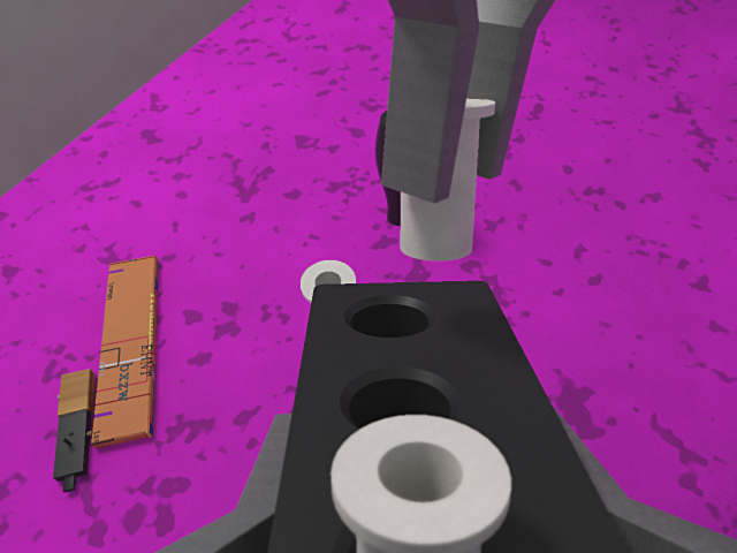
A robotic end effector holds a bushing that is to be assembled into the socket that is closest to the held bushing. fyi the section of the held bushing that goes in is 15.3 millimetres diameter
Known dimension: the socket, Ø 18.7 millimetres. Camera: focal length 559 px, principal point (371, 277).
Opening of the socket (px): (389, 314)
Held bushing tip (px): (435, 248)
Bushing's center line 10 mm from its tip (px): (437, 202)
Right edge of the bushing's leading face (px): (471, 248)
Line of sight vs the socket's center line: 63°
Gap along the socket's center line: 18.8 mm
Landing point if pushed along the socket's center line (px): (433, 325)
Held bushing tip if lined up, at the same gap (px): (389, 240)
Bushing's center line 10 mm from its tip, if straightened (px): (437, 202)
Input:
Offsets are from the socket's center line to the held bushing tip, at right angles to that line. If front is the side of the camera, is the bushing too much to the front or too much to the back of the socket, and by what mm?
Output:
Too much to the front, 4.8 mm.
